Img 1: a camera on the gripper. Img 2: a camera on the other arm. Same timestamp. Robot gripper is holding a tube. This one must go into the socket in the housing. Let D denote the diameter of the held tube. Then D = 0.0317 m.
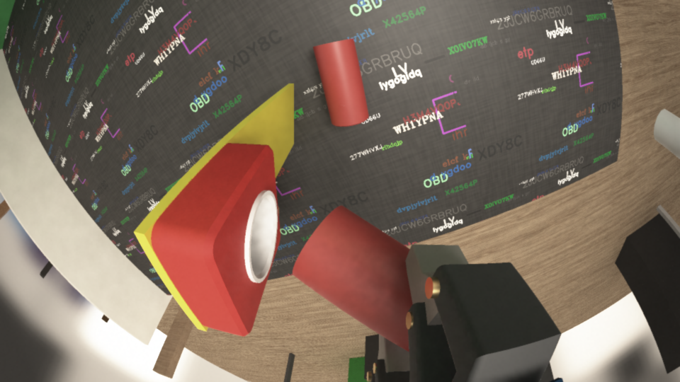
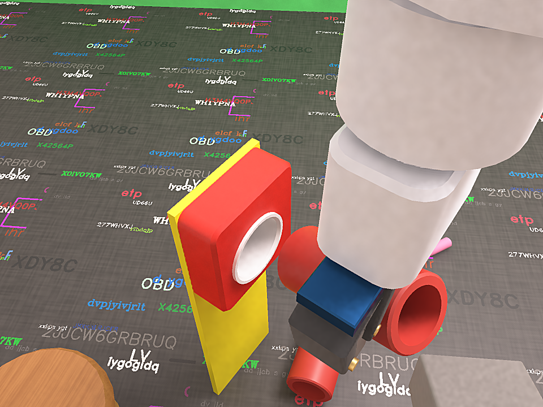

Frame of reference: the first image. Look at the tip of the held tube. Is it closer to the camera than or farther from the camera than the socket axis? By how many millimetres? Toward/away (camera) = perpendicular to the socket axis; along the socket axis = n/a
7 mm closer
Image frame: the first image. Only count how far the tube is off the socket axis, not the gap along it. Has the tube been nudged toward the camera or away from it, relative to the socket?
Toward it
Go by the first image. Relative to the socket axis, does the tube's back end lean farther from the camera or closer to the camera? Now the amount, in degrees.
8.5° closer
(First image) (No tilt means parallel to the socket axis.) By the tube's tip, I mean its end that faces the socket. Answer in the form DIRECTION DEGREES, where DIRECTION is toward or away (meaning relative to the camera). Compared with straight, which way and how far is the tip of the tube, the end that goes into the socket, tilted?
away 8.5
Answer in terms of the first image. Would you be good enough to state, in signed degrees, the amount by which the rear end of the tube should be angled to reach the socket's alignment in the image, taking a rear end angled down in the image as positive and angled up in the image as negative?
-28.3°
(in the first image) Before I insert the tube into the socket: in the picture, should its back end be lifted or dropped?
Lifted
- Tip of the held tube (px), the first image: (319, 241)
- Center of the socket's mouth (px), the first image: (265, 237)
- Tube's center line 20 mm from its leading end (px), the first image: (364, 272)
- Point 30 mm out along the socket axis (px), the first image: (338, 245)
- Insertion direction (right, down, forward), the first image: [-0.99, -0.10, 0.04]
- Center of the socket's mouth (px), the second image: (259, 249)
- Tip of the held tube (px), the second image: (305, 258)
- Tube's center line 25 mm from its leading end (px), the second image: (341, 276)
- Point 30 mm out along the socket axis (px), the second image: (312, 279)
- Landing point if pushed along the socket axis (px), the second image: (266, 237)
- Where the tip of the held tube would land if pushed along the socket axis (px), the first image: (261, 234)
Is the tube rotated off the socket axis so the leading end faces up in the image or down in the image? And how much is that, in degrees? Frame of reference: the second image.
1.6° down
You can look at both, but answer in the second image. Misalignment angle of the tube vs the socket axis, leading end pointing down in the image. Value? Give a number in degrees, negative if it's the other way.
+1.6
